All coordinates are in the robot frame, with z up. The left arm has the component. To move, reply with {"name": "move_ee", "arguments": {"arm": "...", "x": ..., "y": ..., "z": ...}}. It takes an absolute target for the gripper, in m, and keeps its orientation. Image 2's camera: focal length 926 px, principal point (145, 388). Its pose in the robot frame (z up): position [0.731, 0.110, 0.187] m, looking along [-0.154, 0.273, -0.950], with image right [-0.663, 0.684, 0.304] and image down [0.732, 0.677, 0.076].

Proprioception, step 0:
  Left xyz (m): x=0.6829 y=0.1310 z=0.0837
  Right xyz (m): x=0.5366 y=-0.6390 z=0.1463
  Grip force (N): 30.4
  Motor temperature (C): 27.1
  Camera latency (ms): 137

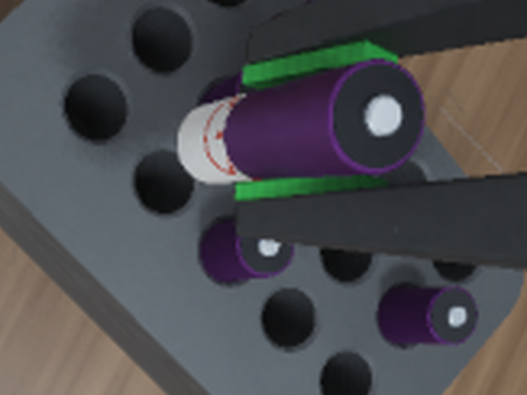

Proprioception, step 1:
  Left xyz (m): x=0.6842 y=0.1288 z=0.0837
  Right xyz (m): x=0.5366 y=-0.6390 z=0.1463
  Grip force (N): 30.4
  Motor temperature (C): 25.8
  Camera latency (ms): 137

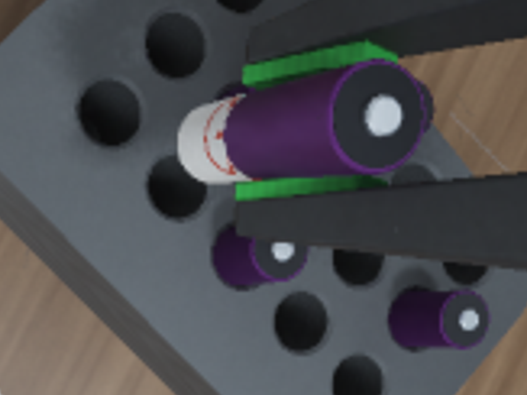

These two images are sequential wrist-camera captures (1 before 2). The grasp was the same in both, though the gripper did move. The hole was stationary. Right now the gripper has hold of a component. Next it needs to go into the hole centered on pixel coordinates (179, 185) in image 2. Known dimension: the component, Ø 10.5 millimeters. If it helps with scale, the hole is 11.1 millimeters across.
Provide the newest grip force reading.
30.4 N
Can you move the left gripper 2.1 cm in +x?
{"name": "move_ee", "arguments": {"arm": "left", "x": 0.7052, "y": 0.1288, "z": 0.0837}}
